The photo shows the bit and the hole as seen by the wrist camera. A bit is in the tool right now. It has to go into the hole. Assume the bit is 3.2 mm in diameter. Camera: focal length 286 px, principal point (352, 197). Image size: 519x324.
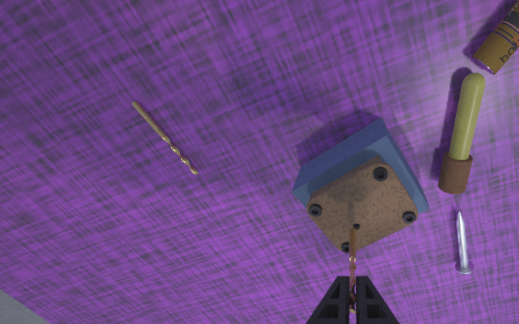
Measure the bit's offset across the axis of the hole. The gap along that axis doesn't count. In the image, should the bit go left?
No
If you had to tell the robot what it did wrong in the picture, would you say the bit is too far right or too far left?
I'd say it's too far left.
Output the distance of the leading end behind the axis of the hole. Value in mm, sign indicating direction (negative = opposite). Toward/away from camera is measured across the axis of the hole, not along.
-0.3
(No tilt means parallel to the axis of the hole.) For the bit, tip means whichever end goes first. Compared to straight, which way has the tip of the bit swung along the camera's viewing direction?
Away from the camera
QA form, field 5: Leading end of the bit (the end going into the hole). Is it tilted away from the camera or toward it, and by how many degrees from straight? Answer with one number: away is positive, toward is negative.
2°
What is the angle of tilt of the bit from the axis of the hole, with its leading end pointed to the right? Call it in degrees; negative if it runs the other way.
0
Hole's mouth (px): (356, 226)
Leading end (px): (352, 230)
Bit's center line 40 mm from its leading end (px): (352, 292)
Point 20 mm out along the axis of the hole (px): (356, 253)
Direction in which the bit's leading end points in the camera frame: [0.00, -0.49, 0.87]
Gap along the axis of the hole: 3.2 mm
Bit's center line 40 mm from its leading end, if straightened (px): (352, 294)
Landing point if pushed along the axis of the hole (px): (352, 226)
